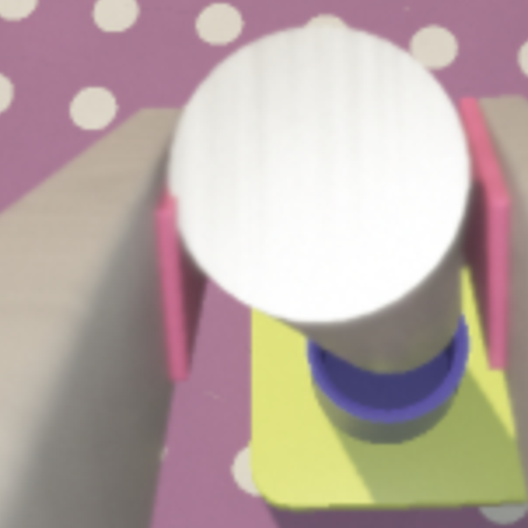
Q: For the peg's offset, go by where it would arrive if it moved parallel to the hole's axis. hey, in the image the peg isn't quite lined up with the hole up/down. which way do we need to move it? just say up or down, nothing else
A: up
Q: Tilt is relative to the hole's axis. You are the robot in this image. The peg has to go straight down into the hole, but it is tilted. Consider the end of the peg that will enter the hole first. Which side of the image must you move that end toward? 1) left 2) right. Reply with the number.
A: 1
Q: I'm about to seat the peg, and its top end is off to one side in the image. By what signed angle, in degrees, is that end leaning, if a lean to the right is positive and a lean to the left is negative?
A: -4°
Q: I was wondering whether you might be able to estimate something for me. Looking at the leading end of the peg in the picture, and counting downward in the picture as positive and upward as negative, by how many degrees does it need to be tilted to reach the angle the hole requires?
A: +10°
